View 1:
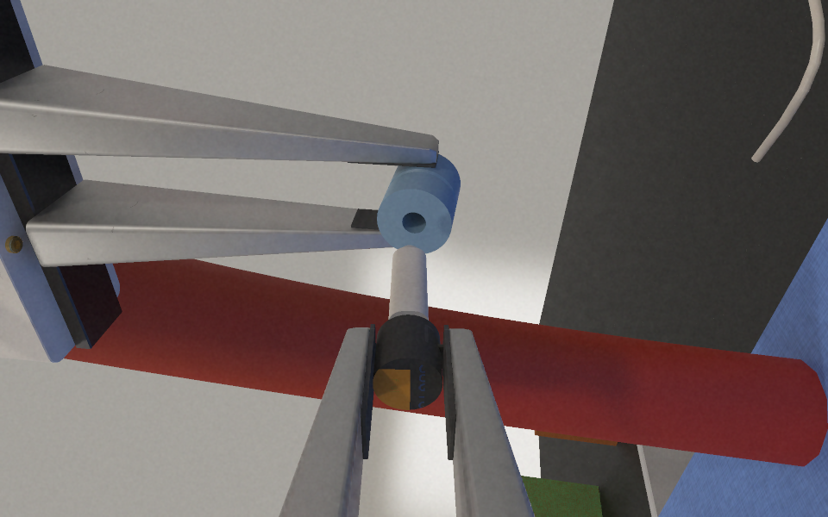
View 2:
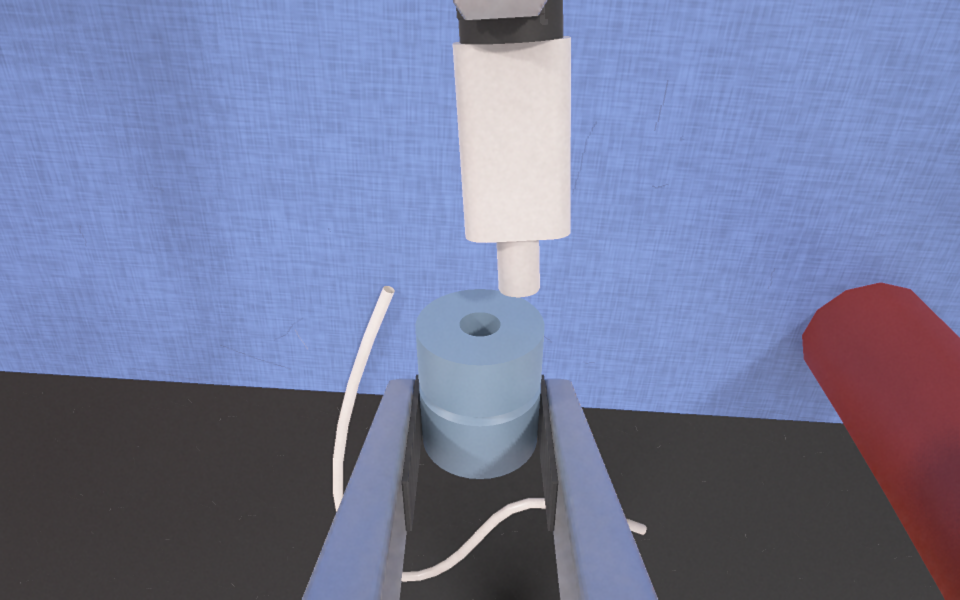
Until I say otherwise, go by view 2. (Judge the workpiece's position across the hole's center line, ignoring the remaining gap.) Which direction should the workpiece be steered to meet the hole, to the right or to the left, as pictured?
It should be steered to the left.

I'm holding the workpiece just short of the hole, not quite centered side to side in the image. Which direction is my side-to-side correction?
Leftward.

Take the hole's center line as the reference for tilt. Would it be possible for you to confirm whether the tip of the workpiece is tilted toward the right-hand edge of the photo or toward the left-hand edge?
It is tilted toward the right-hand edge.

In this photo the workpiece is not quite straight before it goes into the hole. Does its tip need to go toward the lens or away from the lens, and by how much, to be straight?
Away from the lens, 9°
